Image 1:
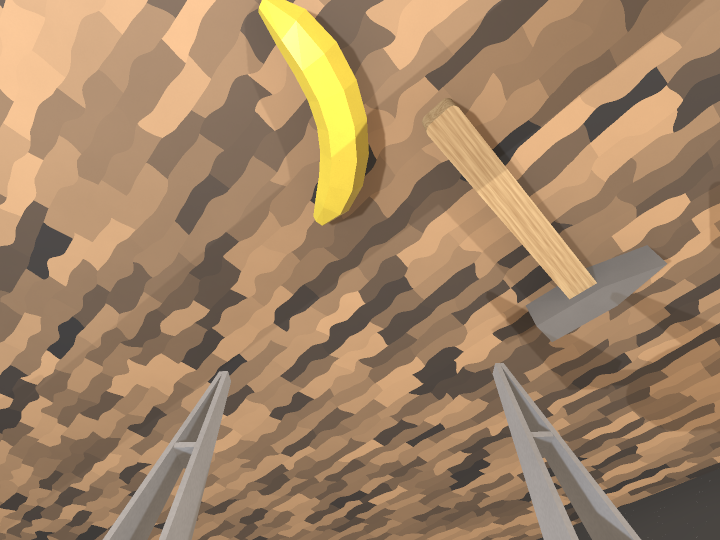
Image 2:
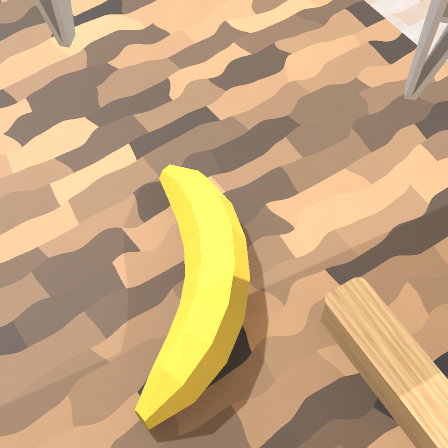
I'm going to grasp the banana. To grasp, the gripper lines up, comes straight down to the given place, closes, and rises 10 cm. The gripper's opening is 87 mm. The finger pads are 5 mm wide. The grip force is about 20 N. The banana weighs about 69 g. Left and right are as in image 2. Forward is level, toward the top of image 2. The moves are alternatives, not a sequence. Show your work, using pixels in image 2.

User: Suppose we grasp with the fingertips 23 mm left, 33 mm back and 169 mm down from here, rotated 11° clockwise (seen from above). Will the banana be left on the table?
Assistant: Open fingertips: (77, 371) and (262, 445)
Their height above the table: 16 mm
Way in: clear.
The fingers overlap it by 1 mm from their tips.
They only catch its edge, so the first finger pushes it aside.
Answer: Yes.

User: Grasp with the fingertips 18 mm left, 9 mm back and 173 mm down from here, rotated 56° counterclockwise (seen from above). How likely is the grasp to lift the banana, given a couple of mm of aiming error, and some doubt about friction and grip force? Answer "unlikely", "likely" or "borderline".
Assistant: Open fingertips: (108, 427) and (246, 299)
Their height above the table: 12 mm
Way in: a finger hits the banana at (243, 289).
Answer: unlikely
